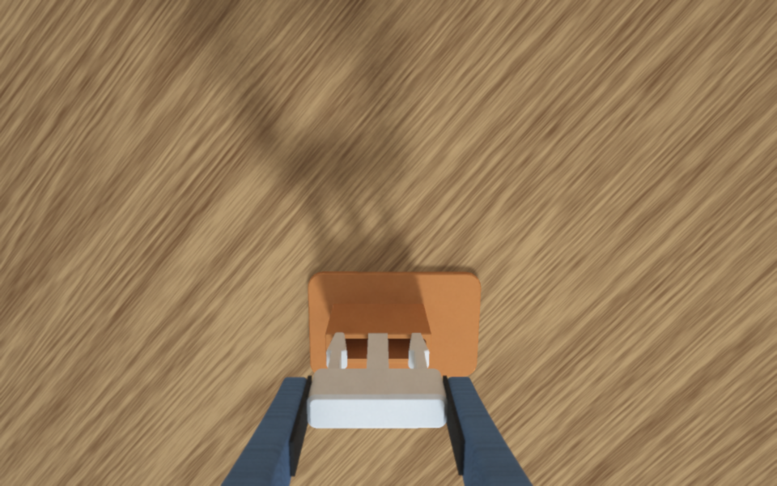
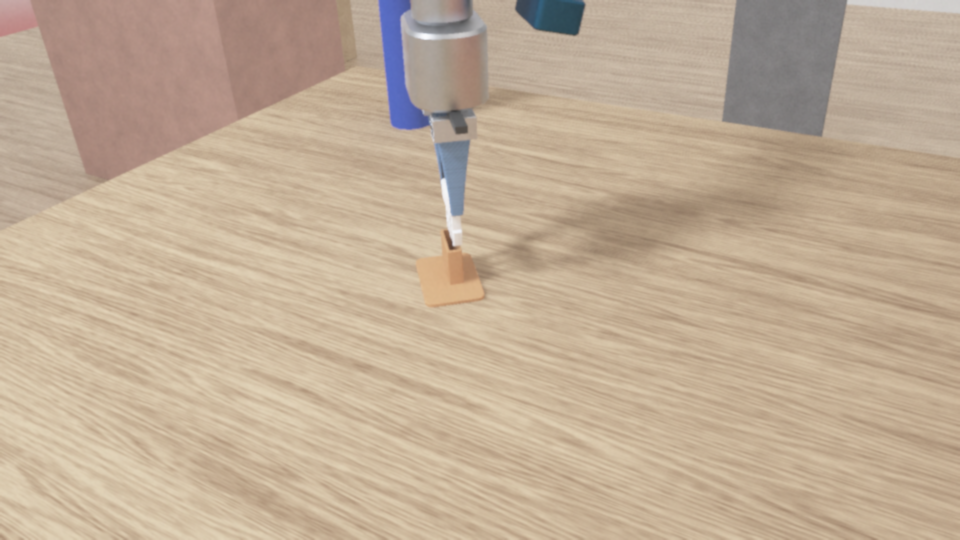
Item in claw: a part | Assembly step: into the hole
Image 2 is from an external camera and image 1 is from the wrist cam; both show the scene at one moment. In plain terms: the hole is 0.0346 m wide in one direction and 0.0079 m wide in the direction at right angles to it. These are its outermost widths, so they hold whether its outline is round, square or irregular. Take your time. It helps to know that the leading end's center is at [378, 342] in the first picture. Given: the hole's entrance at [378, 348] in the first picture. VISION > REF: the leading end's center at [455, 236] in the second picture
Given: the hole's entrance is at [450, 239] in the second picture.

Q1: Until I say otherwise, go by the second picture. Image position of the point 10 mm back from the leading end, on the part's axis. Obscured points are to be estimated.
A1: [454, 225]

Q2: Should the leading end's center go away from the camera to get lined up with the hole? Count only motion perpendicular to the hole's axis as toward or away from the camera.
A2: No

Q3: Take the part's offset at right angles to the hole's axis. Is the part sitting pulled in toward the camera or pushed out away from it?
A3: Pushed out away from the camera, 0.6 mm.

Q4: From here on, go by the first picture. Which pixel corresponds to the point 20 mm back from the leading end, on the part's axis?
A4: [377, 370]

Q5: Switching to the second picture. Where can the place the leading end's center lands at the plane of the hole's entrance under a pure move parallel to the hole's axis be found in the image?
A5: [455, 239]

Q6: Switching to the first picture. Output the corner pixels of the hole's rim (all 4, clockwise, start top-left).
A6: [330, 338], [426, 338], [425, 358], [330, 358]

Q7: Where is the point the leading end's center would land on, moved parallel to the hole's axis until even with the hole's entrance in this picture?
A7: [378, 339]

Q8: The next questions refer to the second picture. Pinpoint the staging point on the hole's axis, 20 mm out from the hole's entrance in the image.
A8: [449, 217]

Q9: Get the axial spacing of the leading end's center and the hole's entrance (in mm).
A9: 2.5 mm

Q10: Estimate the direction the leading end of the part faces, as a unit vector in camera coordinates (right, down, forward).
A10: [0.06, 0.85, 0.52]

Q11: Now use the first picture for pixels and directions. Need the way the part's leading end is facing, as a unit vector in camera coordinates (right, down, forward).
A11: [-0.02, -0.25, 0.97]

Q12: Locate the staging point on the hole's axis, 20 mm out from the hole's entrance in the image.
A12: [378, 376]

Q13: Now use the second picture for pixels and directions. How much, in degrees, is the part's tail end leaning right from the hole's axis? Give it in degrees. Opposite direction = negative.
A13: -1

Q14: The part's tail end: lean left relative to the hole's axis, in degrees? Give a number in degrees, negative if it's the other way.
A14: 1

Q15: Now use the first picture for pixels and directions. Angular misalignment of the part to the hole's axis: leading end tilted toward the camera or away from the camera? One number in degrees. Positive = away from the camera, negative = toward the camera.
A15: -1

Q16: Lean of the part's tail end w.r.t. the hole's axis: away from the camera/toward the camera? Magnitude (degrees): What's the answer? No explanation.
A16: Away, 1°
